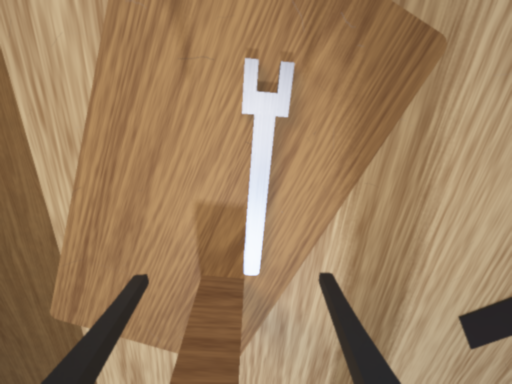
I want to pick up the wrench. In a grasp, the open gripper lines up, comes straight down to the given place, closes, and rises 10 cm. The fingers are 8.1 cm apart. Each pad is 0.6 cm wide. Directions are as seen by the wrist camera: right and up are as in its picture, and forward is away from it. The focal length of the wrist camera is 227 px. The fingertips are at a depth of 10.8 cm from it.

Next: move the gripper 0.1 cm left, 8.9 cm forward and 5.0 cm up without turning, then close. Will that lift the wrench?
No

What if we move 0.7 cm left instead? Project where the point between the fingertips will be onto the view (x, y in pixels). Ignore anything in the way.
(219, 277)

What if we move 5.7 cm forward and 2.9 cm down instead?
(241, 287)

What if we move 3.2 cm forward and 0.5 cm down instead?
(238, 266)

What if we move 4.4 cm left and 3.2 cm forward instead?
(167, 257)

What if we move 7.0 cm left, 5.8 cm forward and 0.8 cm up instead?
(145, 236)

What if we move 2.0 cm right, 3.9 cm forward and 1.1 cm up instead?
(270, 238)

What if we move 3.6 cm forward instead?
(239, 255)

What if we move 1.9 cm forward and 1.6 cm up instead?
(237, 235)
